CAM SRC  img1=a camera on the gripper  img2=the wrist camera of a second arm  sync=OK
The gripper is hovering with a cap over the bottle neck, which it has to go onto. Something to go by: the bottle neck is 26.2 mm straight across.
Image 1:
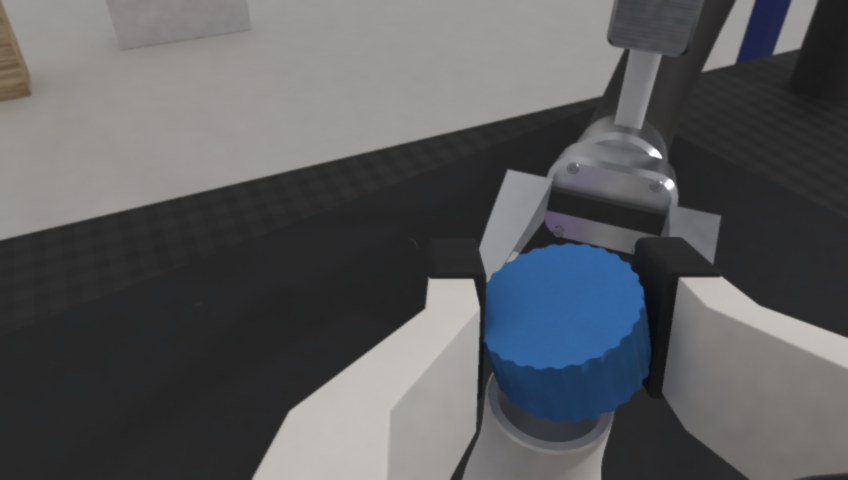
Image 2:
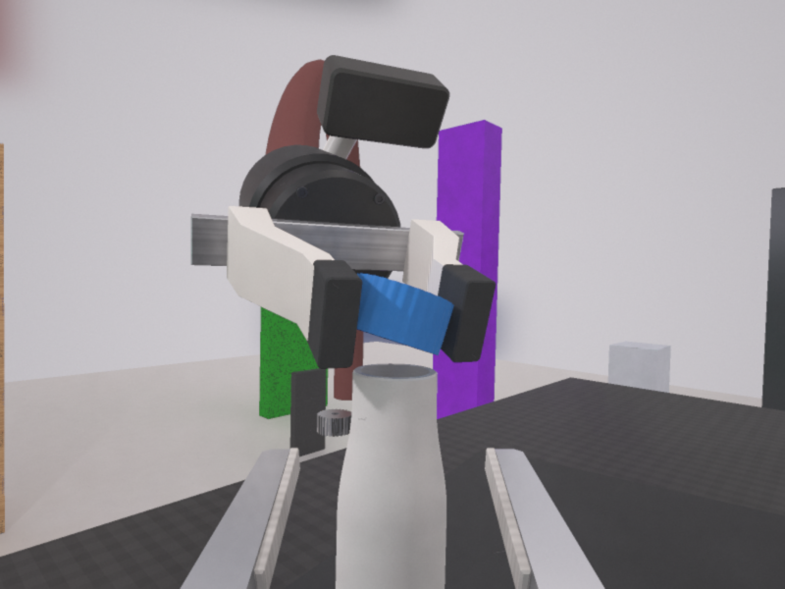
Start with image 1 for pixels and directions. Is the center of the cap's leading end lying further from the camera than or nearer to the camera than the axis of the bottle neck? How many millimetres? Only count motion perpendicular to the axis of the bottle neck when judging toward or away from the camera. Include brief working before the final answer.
Image 1: lower end at (569, 354), bottle neck at (549, 397)
Image 2: lower end at (389, 339), bottle neck at (395, 370)
Let g be the gap along the axis, d the offset away from image 1's camera, and s the offset to the right in image 1
s ≈ 2.2 mm
In image 1 it looks 9.1 mm out along the axis: 0.64 g + 0.77 d - 0.01 s = 9.1
In image 2 it looks 9.2 mm out along the axis: 0.98 g - 0.19 d - 0.01 s = 9.2
Solving: g = 10.1 mm, d = 3.5 mm
So: further, 3.5 mm
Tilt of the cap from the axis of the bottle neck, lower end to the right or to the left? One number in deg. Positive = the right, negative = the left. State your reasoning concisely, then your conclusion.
Lower end at (569, 354)
10 mm back along its center line: (560, 321)
If it were straight, that would be at (577, 318)
The difference has a component of 15.9 px to the left
At about 5.43 px/mm, that's 15.9 / 5.43 = 2.9 mm
Its tail end leans asin(2.9 / 10) = 17° that way, so its lower end points to the right
So: 17
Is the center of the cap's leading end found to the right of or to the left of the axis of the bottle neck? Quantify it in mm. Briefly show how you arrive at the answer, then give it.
Lower end at (569, 354), bottle neck at (549, 397)
Gap along the axis ≈ 10.0 mm
Pushed straight on, it lands at (562, 387)
Its miss has a component of 11.1 px to the right
Scale that way ≈ 4.99 px/mm
Offset = 11.1 / 4.99 = 2.2 mm
So: right, 2.2 mm
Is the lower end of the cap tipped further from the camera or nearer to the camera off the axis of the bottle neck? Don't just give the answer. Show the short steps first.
Lower end at (569, 354)
10 mm back along its center line: (560, 321)
If it were straight, that would be at (577, 318)
The difference has a component of 4.3 px nearer to the camera
At about 3.66 px/mm, that's 4.3 / 3.66 = 1.2 mm
Its tail end leans asin(1.2 / 10) = 7° that way, so its lower end points further from the camera
So: further
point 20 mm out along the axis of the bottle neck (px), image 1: (563, 328)
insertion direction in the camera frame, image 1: [-0.01, 0.79, 0.62]
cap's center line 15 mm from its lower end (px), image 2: (404, 292)
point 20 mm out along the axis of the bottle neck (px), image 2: (396, 306)
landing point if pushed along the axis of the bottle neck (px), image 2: (388, 372)
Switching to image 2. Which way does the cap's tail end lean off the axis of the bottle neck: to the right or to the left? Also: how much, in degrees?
right, 17°
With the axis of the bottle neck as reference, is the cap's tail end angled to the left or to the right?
right
